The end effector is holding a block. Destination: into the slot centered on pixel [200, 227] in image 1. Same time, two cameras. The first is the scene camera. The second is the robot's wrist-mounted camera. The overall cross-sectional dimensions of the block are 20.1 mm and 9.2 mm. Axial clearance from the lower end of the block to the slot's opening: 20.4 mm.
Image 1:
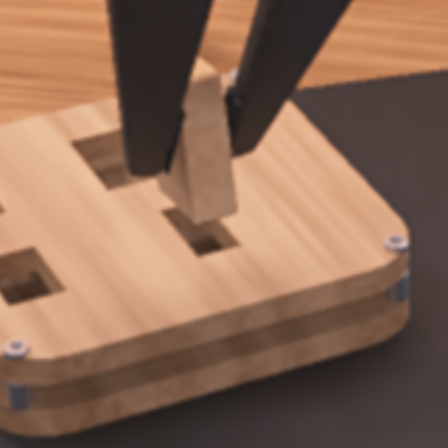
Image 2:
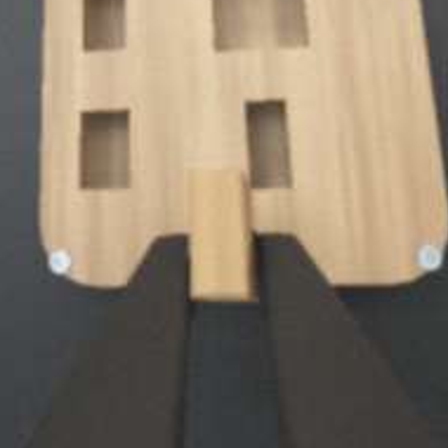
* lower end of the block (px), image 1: [198, 203]
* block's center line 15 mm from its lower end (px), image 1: [189, 135]
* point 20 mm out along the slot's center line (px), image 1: [196, 145]
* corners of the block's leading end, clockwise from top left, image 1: [162, 192], [198, 182], [234, 214], [198, 225]
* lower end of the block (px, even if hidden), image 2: [232, 246]
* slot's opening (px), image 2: [268, 143]
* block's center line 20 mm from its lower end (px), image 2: [223, 237]
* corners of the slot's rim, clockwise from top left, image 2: [244, 100], [285, 98], [292, 188], [249, 189]
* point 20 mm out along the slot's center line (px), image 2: [268, 136]
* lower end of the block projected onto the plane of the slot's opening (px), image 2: [236, 241]
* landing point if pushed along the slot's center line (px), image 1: [202, 289]
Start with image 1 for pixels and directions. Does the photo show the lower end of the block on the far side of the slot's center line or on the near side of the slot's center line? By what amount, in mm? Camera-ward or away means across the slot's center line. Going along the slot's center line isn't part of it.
23.3 mm to the near side
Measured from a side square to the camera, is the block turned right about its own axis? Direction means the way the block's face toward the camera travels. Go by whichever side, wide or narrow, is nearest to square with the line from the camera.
yes
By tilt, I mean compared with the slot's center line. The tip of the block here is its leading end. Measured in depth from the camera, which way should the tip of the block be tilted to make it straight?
Away from the camera
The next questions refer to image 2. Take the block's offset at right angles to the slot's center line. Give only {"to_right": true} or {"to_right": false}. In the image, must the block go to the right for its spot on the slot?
{"to_right": true}
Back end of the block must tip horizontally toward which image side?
Right
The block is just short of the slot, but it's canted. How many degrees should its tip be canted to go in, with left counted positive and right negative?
+2°
